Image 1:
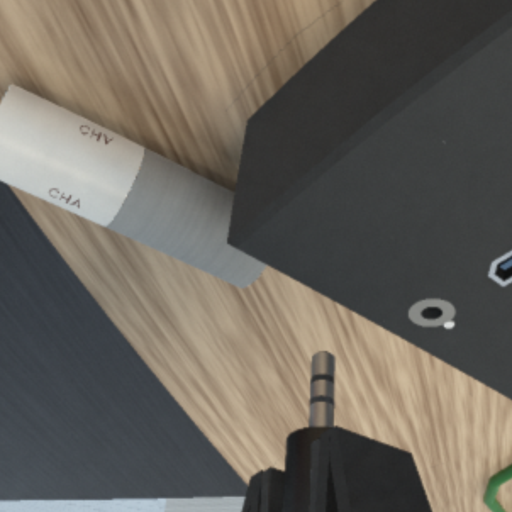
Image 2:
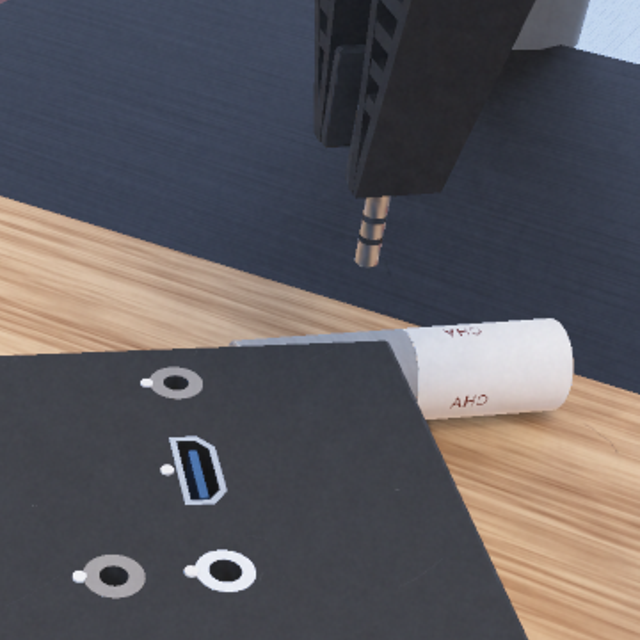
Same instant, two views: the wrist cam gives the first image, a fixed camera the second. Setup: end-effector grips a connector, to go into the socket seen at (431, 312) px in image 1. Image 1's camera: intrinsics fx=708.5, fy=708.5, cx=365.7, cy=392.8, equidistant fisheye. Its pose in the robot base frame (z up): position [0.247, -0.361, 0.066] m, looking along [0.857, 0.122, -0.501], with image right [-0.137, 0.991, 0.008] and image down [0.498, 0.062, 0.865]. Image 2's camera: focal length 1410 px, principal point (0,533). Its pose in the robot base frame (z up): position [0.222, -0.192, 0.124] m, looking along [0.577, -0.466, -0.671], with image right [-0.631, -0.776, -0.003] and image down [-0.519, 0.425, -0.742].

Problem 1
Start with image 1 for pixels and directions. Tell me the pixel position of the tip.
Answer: (323,355)
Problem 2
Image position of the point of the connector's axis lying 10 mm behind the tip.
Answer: (321,415)
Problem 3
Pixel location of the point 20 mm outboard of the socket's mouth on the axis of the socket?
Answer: (438,405)
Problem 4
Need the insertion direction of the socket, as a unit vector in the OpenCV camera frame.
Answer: [-0.01, -0.87, 0.50]
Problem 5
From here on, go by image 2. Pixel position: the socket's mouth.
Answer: (176,383)
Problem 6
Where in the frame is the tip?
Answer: (365,263)
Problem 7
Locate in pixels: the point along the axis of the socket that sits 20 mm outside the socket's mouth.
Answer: (186,278)
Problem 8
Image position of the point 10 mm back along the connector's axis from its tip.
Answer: (376,205)
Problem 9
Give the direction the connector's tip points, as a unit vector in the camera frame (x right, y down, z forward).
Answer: [0.01, 0.75, 0.66]
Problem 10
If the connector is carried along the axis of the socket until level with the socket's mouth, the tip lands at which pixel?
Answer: (342,382)
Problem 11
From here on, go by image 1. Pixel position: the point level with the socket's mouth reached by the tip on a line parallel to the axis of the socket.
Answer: (327,240)
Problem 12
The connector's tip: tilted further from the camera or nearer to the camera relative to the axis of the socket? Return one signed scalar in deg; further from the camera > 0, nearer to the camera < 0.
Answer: -1
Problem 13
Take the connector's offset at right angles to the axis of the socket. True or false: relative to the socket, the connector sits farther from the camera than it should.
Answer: False
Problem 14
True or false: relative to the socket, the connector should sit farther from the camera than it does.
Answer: True
